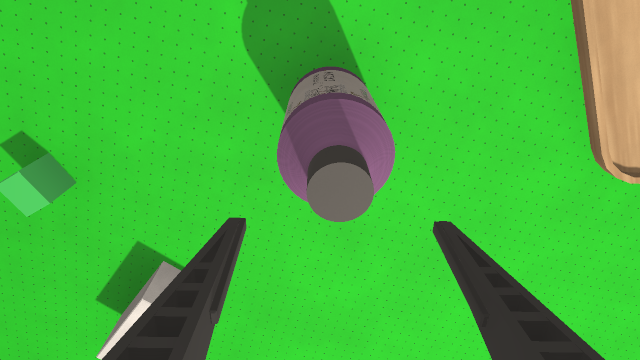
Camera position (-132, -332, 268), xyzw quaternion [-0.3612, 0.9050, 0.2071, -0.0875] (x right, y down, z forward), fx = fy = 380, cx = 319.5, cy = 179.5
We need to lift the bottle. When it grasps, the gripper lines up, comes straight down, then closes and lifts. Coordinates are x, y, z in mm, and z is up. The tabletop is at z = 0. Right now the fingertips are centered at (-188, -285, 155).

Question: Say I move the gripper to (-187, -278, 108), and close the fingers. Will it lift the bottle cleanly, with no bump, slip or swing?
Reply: Yes.

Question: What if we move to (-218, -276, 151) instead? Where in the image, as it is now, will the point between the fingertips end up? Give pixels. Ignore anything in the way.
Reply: (378, 278)

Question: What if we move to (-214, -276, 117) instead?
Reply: (361, 224)

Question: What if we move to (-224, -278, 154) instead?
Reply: (392, 287)

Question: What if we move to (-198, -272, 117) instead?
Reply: (331, 210)
